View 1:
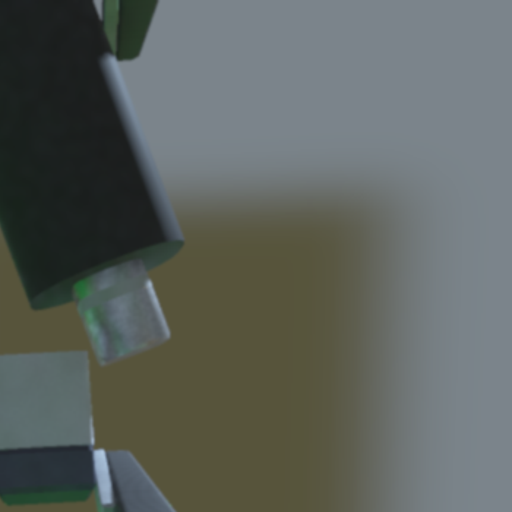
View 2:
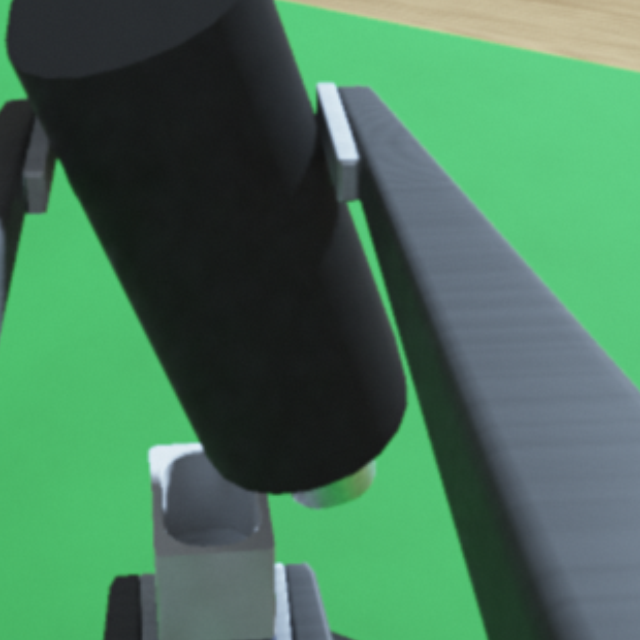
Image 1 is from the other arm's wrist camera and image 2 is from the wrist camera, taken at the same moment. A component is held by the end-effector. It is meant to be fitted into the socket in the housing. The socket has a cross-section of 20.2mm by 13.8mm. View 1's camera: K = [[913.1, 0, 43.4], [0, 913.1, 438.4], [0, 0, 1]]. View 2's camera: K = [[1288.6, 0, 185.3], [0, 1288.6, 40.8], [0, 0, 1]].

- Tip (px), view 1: [134, 352]
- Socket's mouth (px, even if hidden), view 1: [38, 369]
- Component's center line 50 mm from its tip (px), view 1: [40, 105]
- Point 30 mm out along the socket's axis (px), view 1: [30, 215]
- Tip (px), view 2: [328, 453]
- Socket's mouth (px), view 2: [209, 495]
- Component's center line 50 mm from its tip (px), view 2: [224, 208]
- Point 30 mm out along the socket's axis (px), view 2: [203, 322]
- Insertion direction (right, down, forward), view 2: [0.04, 0.93, 0.36]
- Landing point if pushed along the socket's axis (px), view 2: [328, 470]
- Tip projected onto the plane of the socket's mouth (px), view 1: [135, 368]
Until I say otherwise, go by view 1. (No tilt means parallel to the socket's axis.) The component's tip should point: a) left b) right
a
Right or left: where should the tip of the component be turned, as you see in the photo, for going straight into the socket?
left
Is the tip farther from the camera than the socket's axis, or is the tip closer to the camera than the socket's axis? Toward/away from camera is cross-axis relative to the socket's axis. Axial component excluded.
Farther
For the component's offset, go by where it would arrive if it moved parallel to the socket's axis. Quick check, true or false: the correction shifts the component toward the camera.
True
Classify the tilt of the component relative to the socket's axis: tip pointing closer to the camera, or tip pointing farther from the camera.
Farther
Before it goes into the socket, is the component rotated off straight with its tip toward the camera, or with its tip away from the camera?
It's rotated with its tip away from the camera.
